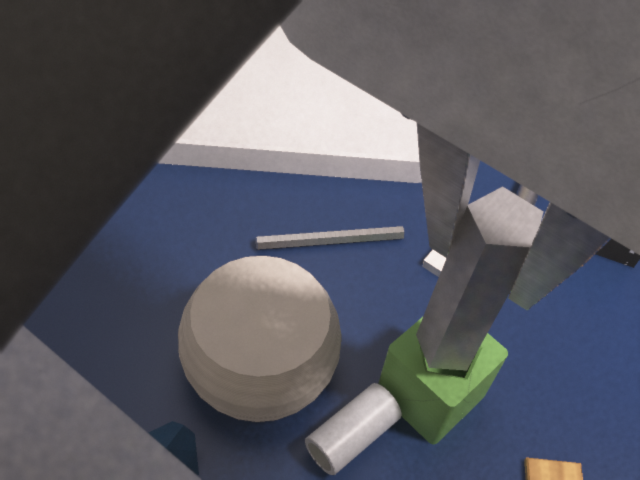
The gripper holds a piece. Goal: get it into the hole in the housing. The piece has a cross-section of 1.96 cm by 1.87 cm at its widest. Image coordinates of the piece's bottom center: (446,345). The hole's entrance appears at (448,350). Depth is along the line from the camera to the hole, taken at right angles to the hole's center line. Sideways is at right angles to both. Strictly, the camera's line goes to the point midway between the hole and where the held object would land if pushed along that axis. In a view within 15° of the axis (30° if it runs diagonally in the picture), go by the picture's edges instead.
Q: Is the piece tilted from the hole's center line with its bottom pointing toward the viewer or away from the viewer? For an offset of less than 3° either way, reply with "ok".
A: ok

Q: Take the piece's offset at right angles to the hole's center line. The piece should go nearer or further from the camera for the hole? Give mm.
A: Further, 3.4 mm.

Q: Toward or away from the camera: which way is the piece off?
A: Toward the camera

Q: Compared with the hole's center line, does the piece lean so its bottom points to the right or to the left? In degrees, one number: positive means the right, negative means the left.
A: -1.3

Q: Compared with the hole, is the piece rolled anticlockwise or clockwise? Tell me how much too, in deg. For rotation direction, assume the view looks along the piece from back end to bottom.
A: 8.6° anticlockwise
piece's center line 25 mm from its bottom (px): (465,306)
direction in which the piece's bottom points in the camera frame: [-0.10, 0.58, 0.81]
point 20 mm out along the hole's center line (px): (462,319)
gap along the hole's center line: 7.8 mm
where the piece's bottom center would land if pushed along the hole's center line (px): (441,356)
